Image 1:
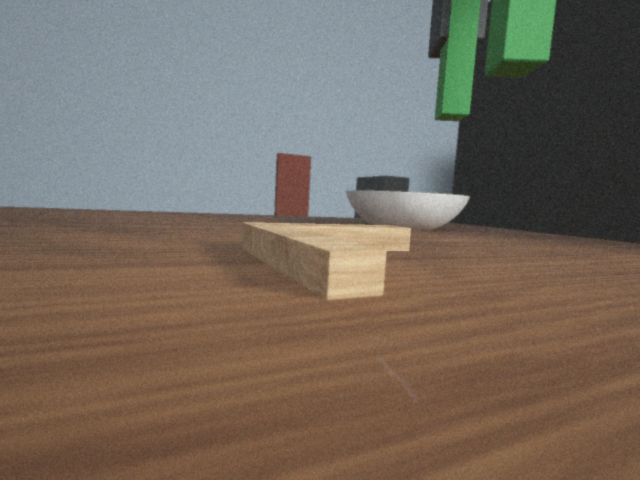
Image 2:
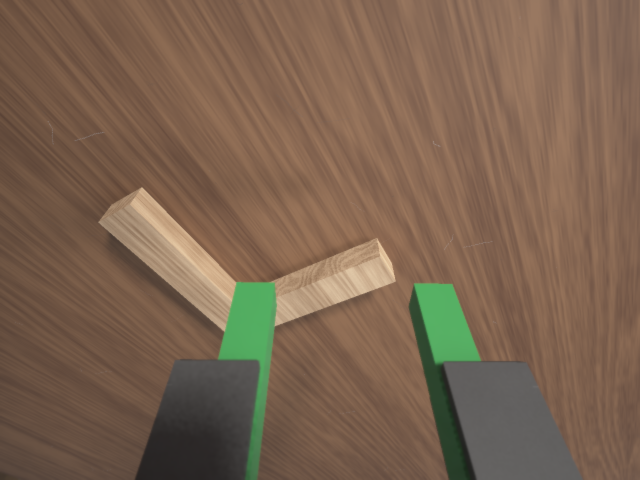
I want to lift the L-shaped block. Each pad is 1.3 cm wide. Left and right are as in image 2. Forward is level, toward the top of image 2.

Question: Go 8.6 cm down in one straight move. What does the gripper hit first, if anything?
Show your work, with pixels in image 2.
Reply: Path of the gripper's tip: (343, 293) to (335, 177)
Height above the table: 7.6 cm to -1.0 cm
After 7.7 cm, a finger hits the table at (386, 177).
Answer: The table
